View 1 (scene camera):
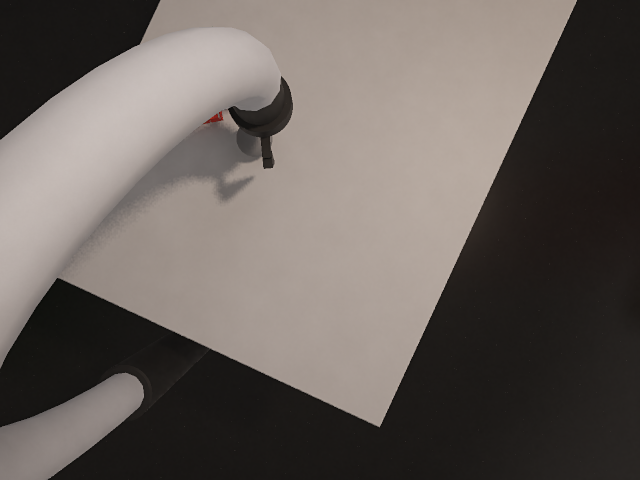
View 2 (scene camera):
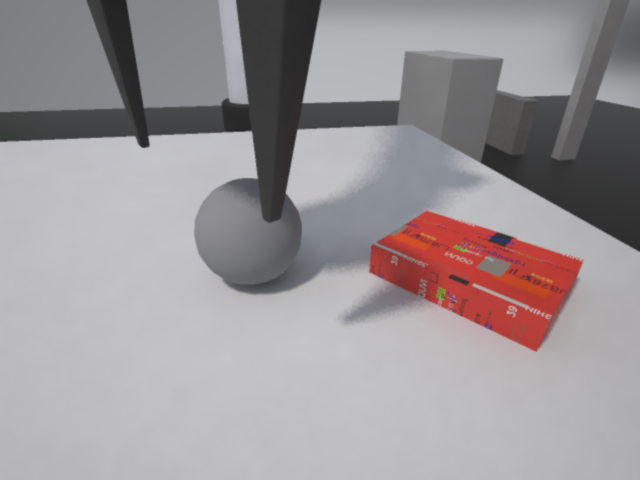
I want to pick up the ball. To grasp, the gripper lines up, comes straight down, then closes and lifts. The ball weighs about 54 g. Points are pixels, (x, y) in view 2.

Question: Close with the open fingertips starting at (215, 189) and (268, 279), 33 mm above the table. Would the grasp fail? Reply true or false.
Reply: false
